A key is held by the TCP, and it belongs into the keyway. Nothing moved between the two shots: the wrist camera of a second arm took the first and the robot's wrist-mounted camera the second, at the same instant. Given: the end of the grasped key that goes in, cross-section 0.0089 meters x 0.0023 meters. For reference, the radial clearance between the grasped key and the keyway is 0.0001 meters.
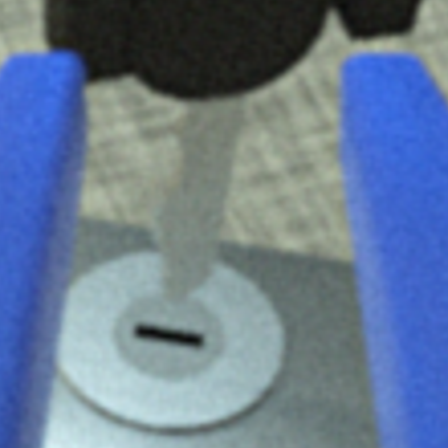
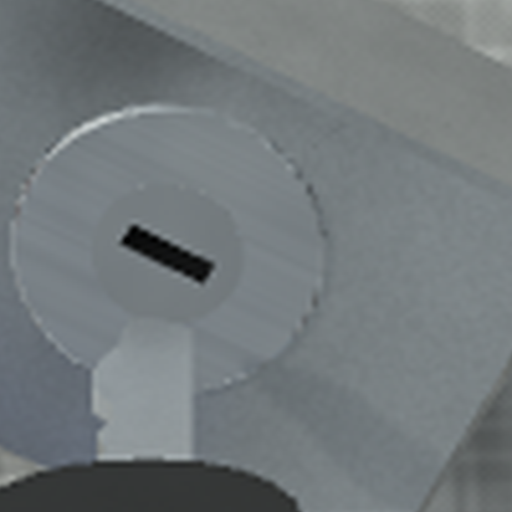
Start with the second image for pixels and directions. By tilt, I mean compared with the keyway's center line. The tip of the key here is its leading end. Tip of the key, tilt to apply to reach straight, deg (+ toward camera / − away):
5°
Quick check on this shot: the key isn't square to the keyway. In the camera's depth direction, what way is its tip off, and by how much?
Away from the camera, 5°
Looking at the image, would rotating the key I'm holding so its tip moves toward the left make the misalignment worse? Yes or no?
Yes
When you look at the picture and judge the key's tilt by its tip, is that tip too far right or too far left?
The tip is too far left.
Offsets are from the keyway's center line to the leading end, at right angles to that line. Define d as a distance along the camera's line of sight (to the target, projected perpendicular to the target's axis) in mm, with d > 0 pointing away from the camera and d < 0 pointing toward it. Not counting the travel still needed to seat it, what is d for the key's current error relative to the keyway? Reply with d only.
2.7
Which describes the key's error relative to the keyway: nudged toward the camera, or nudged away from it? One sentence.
It's nudged away from the camera.
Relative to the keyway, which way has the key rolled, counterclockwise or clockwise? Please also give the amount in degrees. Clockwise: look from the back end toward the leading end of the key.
27° counterclockwise
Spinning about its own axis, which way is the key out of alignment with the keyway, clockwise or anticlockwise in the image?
It's out anticlockwise.
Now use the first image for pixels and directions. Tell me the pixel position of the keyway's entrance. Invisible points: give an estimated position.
[169, 336]
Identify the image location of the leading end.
[173, 293]
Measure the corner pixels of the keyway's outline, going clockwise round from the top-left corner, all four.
[136, 323], [205, 334], [202, 349], [132, 337]
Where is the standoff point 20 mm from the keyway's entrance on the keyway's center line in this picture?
[181, 229]
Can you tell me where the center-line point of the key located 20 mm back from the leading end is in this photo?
[195, 171]
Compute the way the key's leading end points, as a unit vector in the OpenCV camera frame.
[-0.14, 0.82, 0.56]
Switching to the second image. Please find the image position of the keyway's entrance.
[167, 254]
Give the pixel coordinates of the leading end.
[145, 329]
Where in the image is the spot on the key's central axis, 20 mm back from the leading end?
[140, 416]
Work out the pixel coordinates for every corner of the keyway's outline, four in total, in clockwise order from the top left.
[131, 223], [215, 264], [204, 284], [119, 244]
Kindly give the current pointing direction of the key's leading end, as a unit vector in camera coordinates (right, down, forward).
[-0.07, -0.27, 0.96]
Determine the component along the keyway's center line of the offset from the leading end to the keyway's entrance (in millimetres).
11.2
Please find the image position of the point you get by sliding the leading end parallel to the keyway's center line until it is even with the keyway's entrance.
[156, 277]
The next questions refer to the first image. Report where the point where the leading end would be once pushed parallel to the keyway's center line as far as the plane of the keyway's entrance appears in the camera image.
[166, 352]
